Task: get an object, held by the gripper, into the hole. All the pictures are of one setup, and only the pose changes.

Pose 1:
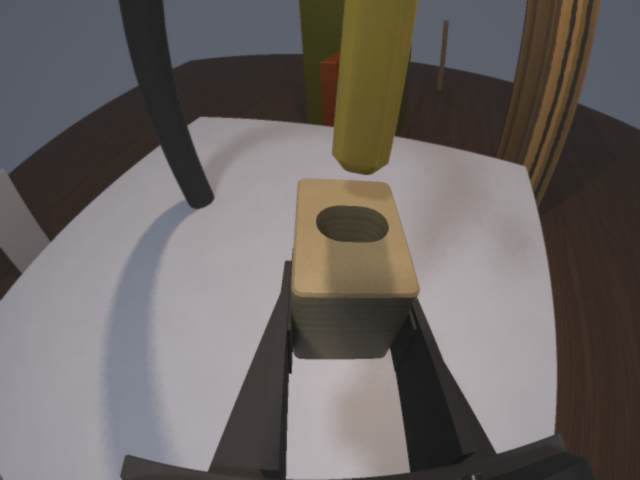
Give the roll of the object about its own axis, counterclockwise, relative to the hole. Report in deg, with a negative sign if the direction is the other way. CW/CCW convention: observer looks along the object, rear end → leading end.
-14
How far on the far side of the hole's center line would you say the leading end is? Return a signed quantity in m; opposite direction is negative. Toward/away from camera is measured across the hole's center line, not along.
0.0087
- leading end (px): (358, 167)
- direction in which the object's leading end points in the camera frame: [-0.06, 0.71, 0.70]

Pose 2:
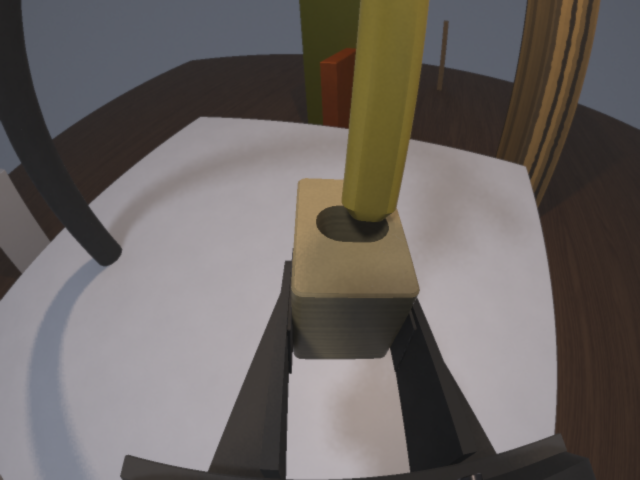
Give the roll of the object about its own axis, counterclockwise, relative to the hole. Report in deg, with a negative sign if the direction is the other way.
-5
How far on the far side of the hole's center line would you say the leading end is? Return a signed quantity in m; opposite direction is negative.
0.0035
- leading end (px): (367, 215)
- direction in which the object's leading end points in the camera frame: [-0.06, 0.81, 0.58]

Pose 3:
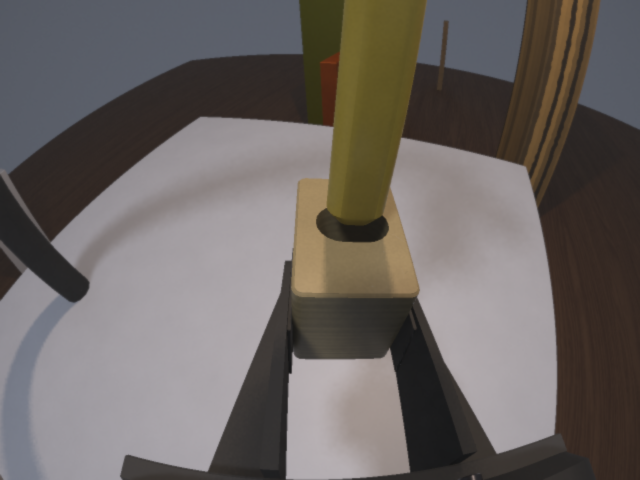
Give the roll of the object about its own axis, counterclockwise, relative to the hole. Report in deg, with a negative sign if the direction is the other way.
0
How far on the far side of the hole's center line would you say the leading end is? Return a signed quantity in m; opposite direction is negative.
0.0000
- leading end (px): (353, 217)
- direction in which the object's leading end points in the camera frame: [-0.06, 0.70, 0.71]

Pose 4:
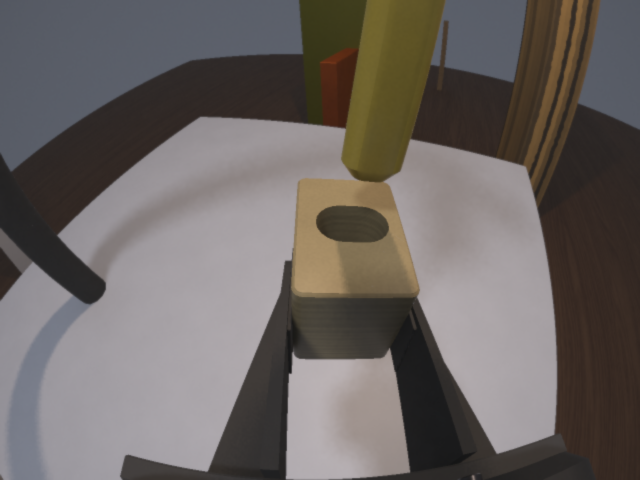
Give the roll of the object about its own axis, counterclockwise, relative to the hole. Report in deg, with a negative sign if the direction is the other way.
1
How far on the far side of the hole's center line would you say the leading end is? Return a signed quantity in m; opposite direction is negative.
0.0029
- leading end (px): (368, 175)
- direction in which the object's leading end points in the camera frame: [-0.11, 0.71, 0.70]

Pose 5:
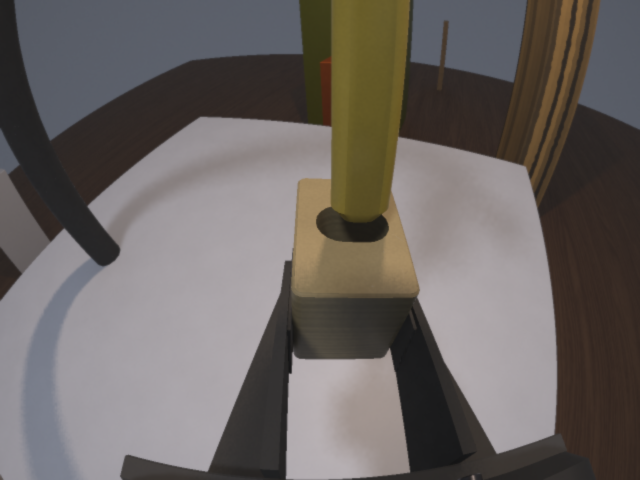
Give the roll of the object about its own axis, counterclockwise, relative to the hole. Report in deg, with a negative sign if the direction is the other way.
-1
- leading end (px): (358, 215)
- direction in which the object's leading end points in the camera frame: [0.01, 0.75, 0.66]
